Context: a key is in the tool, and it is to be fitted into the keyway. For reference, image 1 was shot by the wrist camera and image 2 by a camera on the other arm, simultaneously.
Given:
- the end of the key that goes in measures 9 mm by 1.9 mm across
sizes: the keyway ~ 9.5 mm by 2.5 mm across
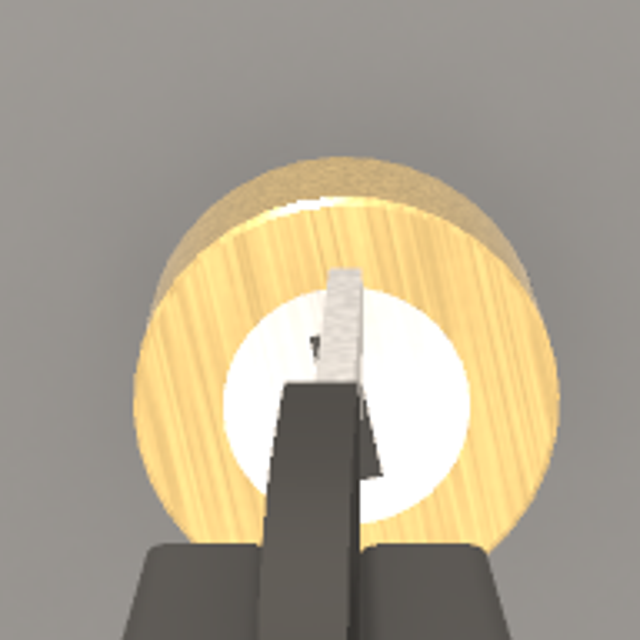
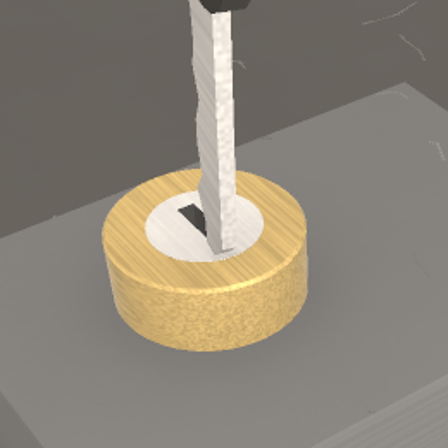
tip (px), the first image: (347, 325)
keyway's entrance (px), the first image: (346, 406)
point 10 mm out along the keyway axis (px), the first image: (349, 476)
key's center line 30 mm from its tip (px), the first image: (327, 546)
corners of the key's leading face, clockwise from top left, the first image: (331, 303), (363, 304), (362, 347), (331, 347)
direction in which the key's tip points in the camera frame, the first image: [0.04, -0.10, 0.99]
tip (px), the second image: (218, 246)
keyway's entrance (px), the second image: (204, 224)
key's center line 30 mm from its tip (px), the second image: (206, 8)
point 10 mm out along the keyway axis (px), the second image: (196, 155)
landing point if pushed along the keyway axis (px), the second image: (218, 248)
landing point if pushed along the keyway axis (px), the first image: (347, 324)
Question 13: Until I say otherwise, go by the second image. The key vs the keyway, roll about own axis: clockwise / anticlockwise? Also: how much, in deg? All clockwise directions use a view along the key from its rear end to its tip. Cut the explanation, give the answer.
clockwise, 12.5°
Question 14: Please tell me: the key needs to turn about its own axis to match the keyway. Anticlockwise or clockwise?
anticlockwise
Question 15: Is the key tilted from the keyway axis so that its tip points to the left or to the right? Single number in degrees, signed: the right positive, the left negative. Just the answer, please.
-2.7
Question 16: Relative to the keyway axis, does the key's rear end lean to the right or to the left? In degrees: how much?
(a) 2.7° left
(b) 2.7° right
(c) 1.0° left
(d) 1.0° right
b
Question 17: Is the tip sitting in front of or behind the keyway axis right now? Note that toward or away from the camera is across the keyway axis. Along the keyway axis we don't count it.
in front
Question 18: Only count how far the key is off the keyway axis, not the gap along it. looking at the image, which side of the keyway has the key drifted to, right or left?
right
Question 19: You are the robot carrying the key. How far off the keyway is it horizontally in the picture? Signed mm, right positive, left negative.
+1.4 mm
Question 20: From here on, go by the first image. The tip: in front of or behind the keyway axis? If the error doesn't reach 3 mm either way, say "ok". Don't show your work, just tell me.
in front
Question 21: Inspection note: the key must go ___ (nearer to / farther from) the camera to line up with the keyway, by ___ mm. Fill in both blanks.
Farther from, 5.1 mm
